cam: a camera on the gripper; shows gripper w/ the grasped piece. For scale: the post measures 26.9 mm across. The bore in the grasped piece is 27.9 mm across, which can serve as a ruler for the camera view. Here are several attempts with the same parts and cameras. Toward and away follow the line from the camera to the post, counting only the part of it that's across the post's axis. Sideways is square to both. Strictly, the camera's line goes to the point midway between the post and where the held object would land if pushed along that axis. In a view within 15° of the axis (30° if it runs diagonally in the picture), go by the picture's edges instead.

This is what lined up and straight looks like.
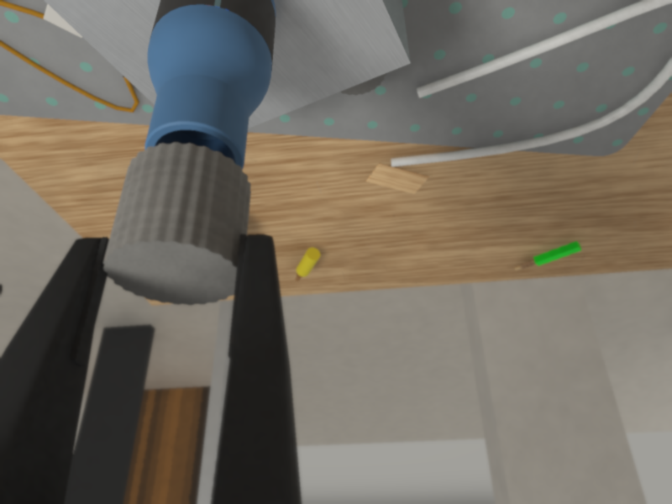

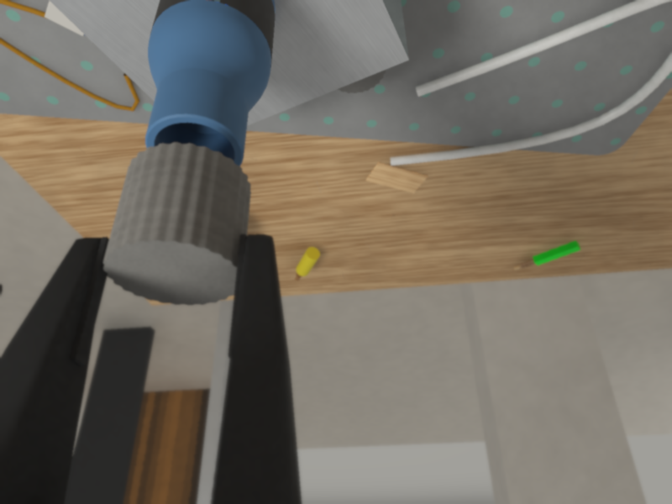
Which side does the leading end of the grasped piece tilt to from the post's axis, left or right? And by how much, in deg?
0°

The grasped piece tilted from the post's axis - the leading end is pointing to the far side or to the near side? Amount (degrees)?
0°

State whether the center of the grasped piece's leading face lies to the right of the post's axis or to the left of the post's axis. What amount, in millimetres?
right, 0.4 mm

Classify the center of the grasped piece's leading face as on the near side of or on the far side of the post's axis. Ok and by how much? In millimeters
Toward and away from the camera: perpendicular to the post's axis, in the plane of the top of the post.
far side, 0.1 mm

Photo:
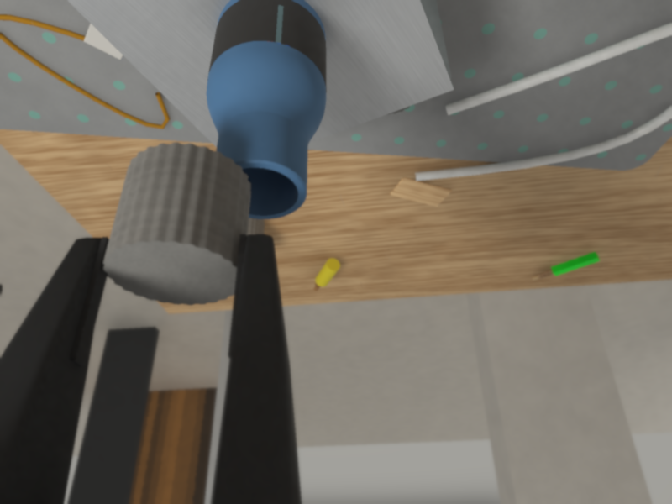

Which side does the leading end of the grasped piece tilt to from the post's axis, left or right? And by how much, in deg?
0°

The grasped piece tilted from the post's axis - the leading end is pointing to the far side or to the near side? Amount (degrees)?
0°

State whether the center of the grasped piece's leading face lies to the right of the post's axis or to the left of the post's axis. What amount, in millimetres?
left, 18.6 mm

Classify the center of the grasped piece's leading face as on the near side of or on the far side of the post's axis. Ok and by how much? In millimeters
near side, 2.5 mm

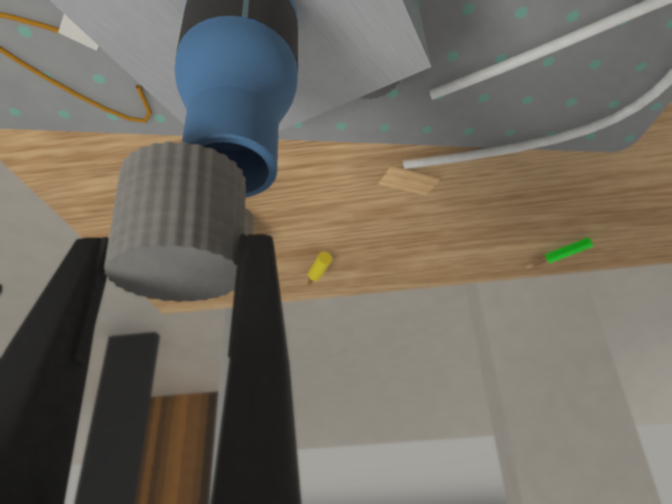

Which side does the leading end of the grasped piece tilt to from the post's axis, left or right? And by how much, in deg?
left, 3°

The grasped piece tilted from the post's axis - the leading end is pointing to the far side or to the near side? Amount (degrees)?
near side, 3°

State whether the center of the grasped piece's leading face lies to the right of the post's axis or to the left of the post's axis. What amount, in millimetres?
left, 11.2 mm

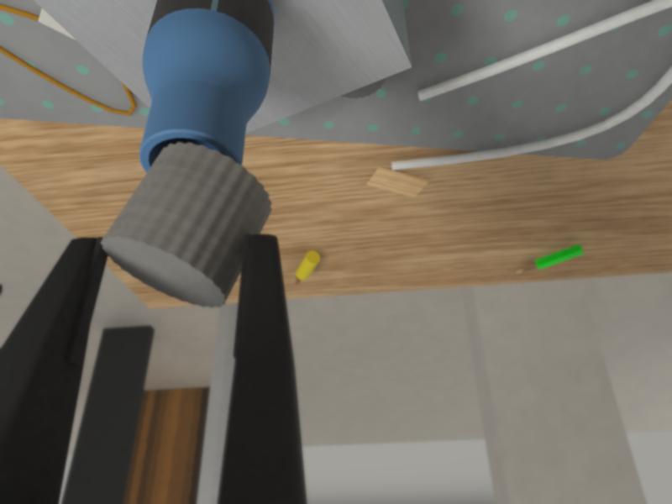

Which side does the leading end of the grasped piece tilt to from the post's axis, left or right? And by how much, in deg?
right, 19°

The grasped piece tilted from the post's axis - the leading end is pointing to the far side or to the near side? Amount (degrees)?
near side, 9°

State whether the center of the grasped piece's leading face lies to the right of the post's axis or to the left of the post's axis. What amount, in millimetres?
right, 7.2 mm

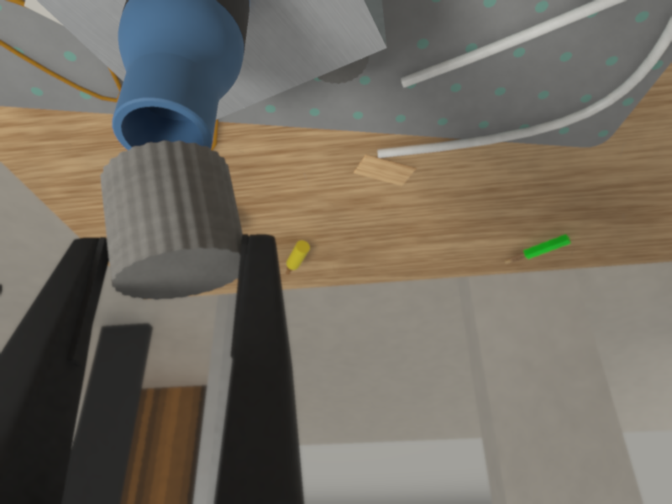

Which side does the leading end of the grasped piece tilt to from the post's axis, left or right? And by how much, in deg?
left, 17°

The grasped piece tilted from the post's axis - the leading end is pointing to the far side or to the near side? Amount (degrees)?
near side, 4°

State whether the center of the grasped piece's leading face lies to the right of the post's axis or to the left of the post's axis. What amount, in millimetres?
right, 3.2 mm

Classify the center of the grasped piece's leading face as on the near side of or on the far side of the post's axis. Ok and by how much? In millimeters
near side, 2.3 mm

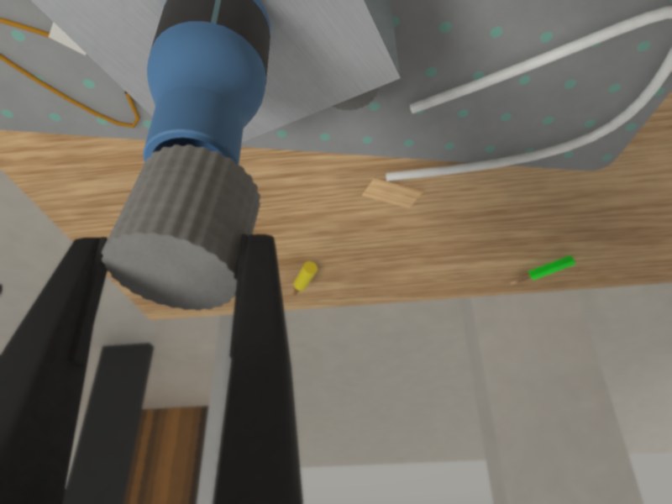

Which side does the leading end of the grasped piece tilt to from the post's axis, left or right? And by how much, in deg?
right, 8°

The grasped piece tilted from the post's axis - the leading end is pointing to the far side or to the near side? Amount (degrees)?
far side, 1°

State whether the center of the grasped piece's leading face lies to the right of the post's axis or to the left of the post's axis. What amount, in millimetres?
right, 4.1 mm

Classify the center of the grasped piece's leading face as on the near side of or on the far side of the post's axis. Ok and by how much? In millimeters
near side, 5.1 mm

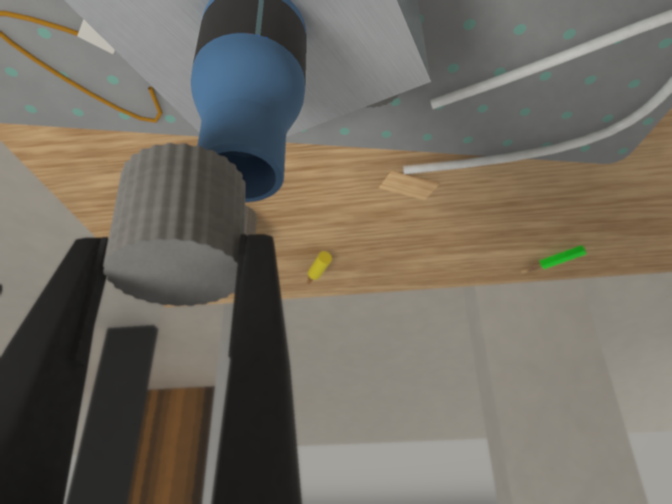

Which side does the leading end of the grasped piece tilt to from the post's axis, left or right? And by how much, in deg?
left, 3°

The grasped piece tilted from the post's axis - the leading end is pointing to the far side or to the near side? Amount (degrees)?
far side, 2°

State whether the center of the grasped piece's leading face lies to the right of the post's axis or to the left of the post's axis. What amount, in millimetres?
left, 14.4 mm

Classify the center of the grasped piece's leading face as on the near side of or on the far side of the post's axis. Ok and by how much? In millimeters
near side, 7.2 mm
